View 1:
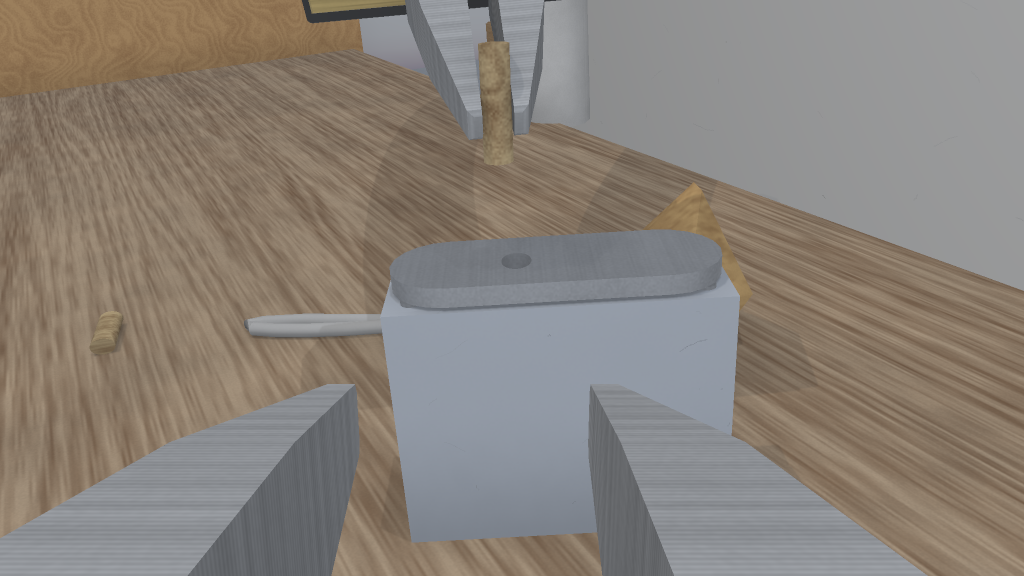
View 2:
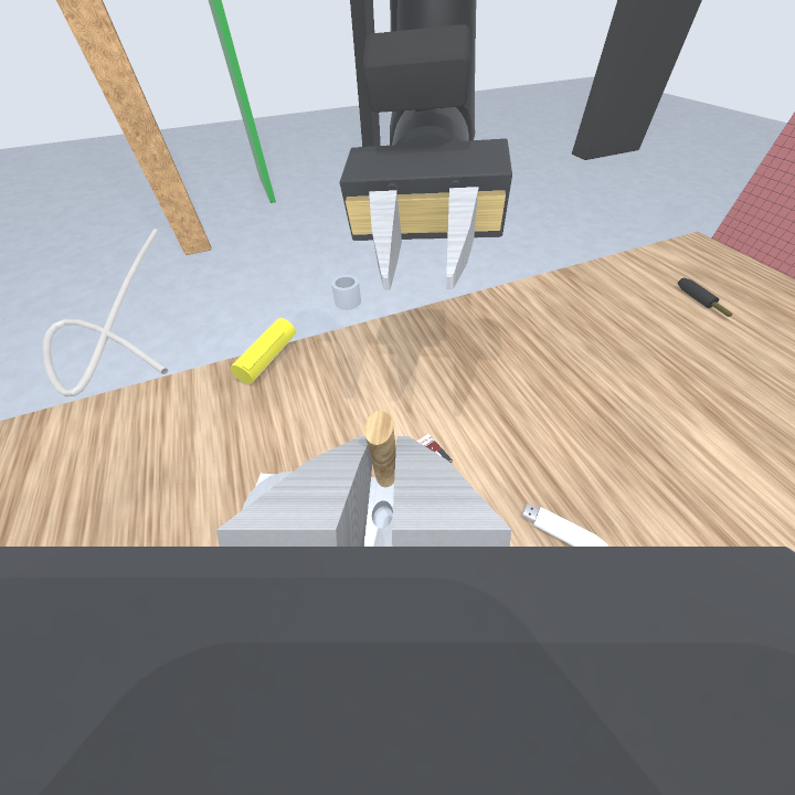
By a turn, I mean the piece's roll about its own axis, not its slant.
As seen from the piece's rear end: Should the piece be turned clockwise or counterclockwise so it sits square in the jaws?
Counterclockwise
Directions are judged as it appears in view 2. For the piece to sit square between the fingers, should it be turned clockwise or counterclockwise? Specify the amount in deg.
6.8° counterclockwise
